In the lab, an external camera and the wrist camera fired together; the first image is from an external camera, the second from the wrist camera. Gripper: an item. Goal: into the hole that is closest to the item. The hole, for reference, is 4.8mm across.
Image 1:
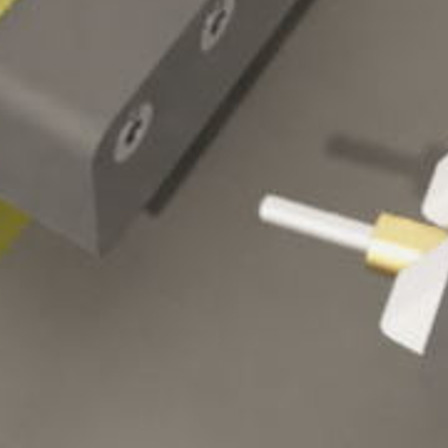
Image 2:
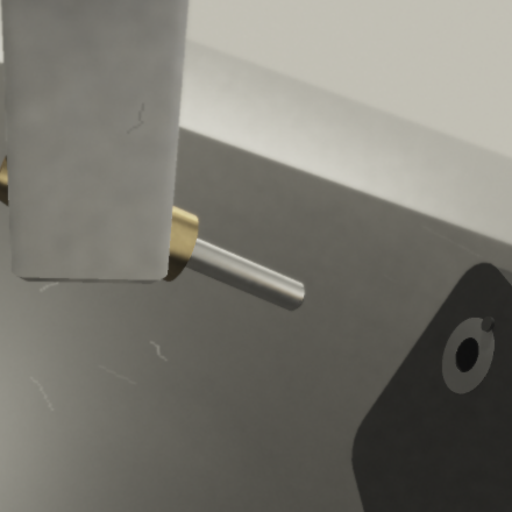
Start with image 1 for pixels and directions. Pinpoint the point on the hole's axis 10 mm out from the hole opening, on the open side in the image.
[187, 163]
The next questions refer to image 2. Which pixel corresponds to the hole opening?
[467, 354]
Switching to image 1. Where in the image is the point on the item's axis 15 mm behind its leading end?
[356, 235]
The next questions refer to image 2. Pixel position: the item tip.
[298, 298]
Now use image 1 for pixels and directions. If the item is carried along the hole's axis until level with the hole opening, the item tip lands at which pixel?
[135, 134]
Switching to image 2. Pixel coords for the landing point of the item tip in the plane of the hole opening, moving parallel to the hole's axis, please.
[463, 363]
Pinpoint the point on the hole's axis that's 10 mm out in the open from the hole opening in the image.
[395, 326]
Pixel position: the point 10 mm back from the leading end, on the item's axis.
[233, 270]
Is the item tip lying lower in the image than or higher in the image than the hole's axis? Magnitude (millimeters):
1 mm lower
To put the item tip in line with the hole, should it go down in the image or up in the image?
Up
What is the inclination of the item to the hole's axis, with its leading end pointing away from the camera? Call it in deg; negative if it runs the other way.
12
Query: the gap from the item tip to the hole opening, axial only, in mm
23
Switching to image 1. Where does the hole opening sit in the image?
[133, 132]
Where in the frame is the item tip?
[262, 206]
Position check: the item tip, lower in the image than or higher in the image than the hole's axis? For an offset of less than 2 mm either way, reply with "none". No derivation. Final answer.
none
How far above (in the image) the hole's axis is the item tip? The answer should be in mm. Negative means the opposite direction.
0
